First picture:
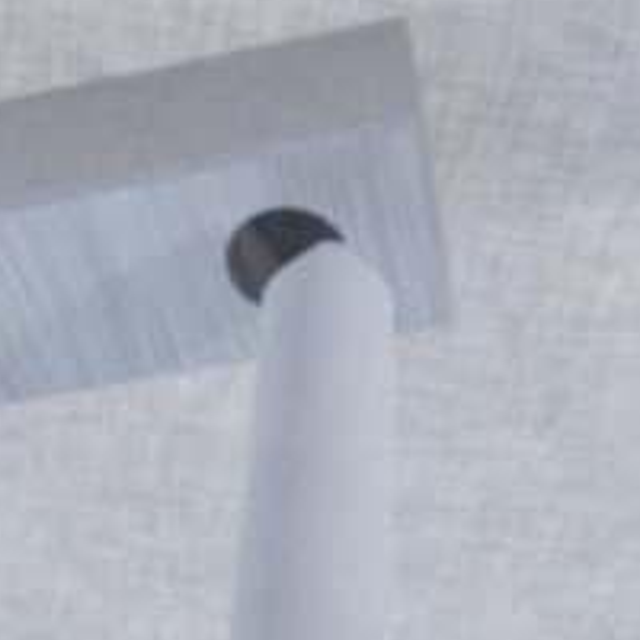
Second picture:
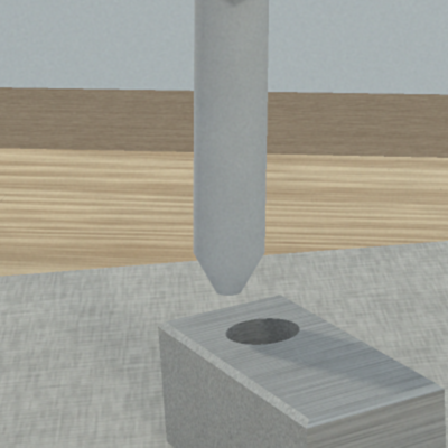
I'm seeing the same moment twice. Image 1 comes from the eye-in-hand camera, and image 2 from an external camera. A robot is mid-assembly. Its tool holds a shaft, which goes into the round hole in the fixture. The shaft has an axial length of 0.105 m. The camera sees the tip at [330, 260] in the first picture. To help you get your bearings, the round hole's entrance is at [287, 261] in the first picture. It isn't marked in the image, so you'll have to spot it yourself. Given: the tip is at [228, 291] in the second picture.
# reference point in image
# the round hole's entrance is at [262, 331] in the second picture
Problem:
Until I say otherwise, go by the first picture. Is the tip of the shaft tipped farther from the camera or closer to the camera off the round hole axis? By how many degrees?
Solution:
4° closer
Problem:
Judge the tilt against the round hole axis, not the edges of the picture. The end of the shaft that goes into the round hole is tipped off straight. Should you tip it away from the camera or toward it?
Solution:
away
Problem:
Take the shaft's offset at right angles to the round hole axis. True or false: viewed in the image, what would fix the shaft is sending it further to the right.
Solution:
False
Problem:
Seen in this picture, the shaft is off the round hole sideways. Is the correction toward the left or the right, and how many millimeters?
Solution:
Toward the left, 6.9 mm
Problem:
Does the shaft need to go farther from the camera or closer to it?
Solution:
Farther from the camera, by 7.3 mm.
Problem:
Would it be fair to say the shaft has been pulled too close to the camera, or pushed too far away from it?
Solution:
pulled
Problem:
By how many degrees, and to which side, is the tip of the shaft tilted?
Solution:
2° to the right
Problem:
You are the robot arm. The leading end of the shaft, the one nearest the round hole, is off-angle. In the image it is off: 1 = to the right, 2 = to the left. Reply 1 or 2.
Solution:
1
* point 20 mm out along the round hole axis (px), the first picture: [285, 336]
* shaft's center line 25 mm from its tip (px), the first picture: [325, 370]
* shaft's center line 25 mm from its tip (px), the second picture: [229, 204]
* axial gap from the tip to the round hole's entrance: 10.5 mm
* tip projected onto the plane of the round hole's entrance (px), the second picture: [230, 327]
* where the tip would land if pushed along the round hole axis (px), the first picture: [330, 223]
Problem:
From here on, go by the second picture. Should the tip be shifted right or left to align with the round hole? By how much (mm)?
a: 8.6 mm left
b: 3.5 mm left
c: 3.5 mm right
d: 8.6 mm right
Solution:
d
